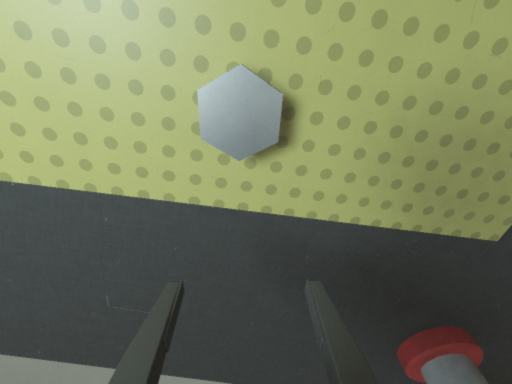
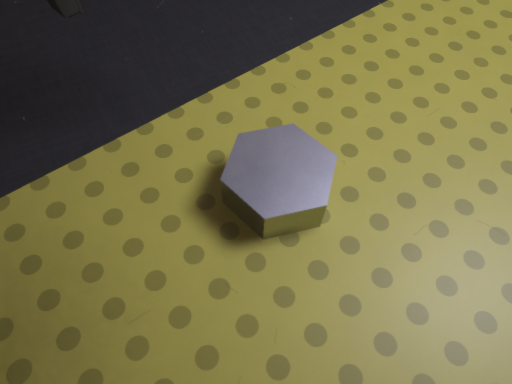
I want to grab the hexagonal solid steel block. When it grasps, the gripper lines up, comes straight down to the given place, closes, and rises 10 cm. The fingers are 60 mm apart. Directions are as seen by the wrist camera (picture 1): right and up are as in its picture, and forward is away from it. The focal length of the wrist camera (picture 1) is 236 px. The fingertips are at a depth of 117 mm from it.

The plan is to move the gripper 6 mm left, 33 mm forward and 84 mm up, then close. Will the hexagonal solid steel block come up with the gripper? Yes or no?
Yes
